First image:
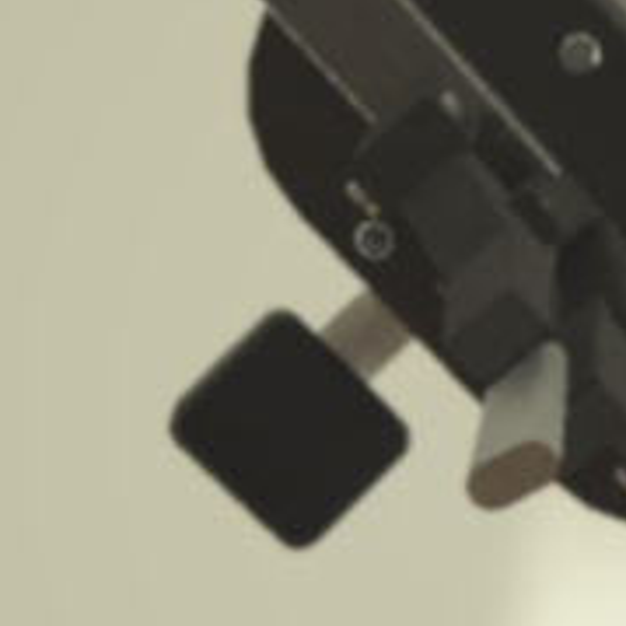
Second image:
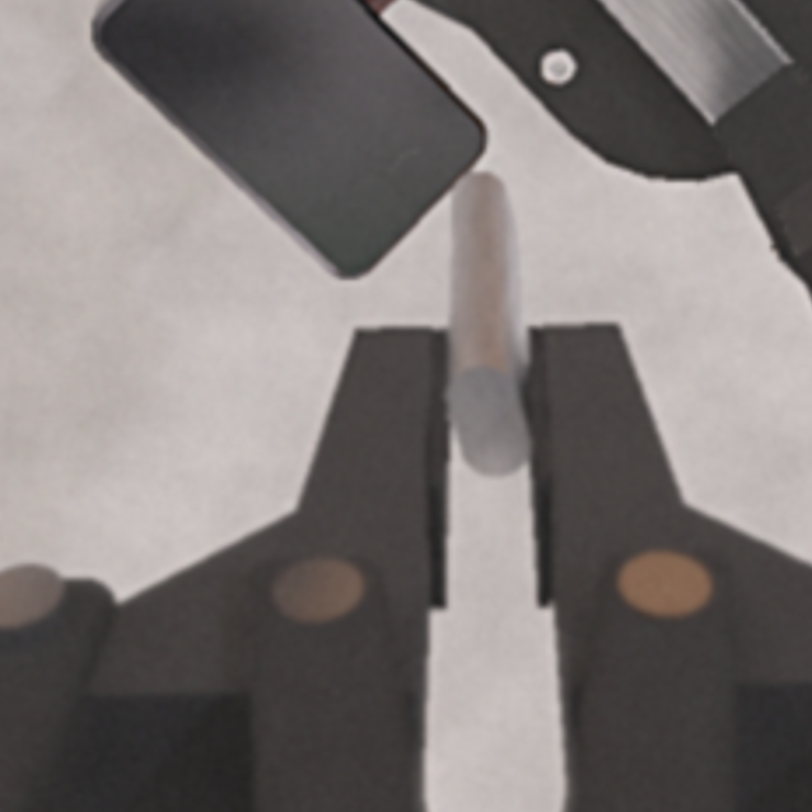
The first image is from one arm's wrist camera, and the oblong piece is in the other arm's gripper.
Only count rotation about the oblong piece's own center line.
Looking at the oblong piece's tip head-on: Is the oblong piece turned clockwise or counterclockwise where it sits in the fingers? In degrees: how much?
clockwise, 12°
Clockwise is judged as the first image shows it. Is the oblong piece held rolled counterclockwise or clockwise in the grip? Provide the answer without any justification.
clockwise
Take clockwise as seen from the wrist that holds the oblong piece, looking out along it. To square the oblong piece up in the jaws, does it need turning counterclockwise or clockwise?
clockwise
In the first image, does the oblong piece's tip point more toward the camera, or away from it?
toward
